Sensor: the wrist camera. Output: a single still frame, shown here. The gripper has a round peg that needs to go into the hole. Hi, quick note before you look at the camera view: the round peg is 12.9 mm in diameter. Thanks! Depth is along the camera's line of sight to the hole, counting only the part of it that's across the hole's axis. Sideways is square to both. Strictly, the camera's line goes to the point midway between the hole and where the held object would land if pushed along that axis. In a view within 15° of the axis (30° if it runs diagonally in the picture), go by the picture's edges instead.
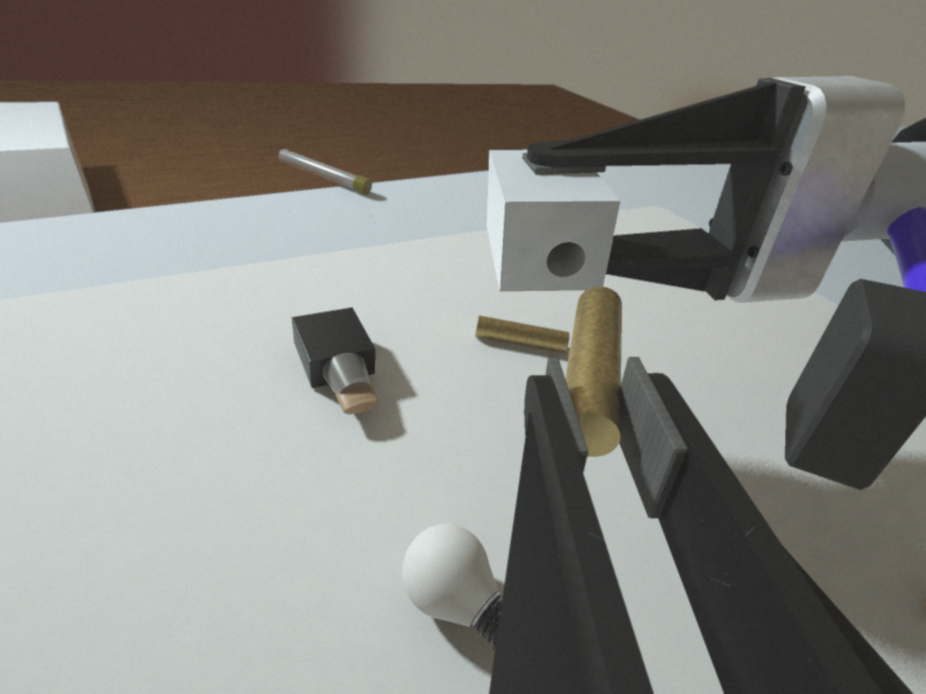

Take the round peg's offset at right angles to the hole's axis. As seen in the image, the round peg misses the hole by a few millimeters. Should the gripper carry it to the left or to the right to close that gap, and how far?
To the left, 3 mm
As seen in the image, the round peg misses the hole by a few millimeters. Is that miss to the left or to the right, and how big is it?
To the right, 3 mm
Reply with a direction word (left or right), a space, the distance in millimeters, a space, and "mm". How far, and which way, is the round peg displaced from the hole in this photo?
right 3 mm
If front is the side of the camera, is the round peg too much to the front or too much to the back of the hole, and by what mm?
Too much to the back, 2 mm.
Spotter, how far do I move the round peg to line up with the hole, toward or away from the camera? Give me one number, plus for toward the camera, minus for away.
+2 mm
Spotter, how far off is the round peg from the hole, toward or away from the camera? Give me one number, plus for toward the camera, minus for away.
-2 mm
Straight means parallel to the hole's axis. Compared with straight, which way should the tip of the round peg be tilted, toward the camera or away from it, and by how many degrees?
Toward the camera, 10°
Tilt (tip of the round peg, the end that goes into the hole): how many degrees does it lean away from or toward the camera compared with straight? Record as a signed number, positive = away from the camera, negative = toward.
10°
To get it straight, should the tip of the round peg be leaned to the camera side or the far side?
Lean it 10° to the camera side.
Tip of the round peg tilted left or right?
Right
